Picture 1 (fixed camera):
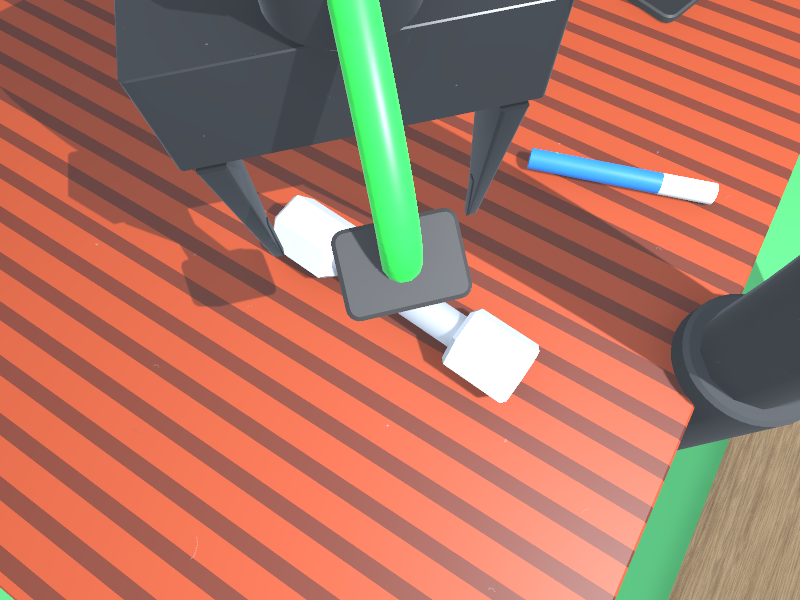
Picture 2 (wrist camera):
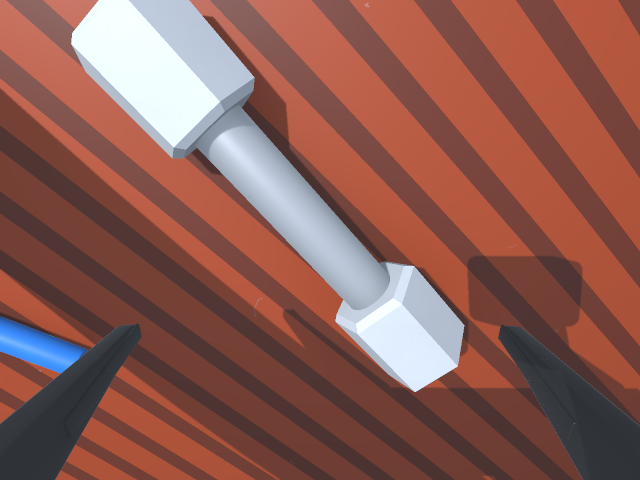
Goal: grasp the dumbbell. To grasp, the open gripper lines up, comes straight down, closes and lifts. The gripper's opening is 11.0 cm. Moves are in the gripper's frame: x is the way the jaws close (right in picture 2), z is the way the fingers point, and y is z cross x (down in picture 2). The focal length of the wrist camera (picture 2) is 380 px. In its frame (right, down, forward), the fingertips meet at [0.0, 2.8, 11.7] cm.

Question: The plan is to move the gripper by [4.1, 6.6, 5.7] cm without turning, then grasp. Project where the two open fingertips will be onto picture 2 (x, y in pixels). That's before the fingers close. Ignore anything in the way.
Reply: [293, 370] and [507, 370]

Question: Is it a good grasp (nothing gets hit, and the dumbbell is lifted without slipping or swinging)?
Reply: No.

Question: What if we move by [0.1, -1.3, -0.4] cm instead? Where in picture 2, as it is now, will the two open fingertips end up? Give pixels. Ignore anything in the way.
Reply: [128, 300] and [515, 301]

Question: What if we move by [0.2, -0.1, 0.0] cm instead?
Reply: [146, 328] and [505, 329]

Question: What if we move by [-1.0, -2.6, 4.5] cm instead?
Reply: [153, 205] and [434, 206]

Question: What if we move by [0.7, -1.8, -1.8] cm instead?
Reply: [122, 314] and [570, 315]
